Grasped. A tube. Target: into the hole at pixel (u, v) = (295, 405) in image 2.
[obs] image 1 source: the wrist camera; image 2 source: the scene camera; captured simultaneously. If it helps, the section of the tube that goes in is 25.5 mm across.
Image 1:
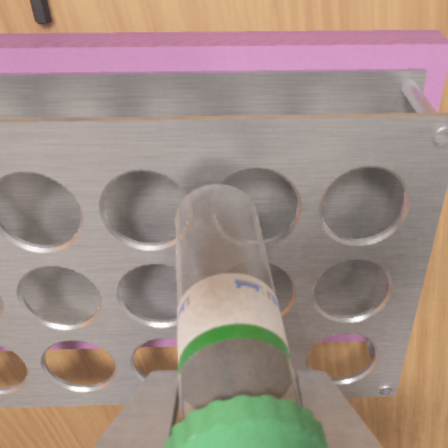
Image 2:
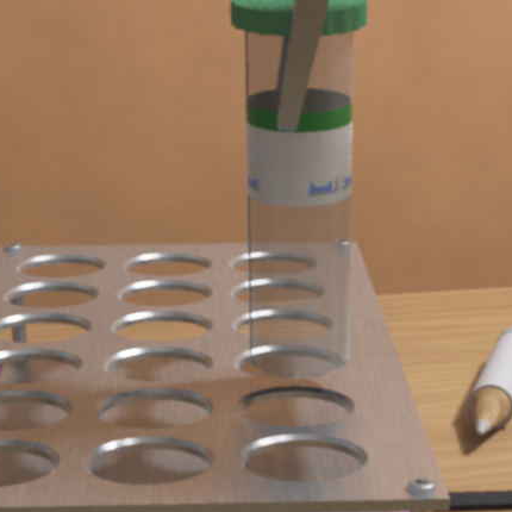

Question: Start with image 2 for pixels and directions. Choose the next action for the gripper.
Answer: Tilt the tube's back end 4 deg to the far side, pivoting on its tip. Move the tube 1 mm left and 13 mm to the near side. Then push it straight in.
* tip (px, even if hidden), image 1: (216, 219)
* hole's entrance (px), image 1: (255, 210)
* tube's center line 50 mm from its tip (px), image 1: (230, 327)
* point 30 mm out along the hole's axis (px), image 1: (260, 264)
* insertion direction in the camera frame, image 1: [-0.04, -0.64, 0.76]
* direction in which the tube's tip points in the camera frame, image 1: [-0.12, -0.64, 0.76]
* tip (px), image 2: (299, 360)
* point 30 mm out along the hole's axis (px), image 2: (295, 289)
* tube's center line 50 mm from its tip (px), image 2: (299, 169)
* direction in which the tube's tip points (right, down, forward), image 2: [0.00, 0.90, 0.44]
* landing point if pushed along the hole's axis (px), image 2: (299, 388)
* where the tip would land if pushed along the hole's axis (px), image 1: (216, 206)
